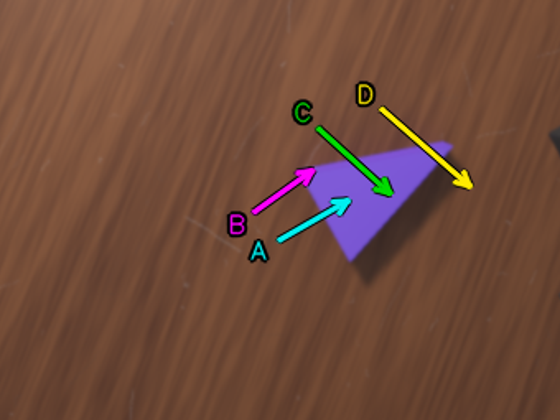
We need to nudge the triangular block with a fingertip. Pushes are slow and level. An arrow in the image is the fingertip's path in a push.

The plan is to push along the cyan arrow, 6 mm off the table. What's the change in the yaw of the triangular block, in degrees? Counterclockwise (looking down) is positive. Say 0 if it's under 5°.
0
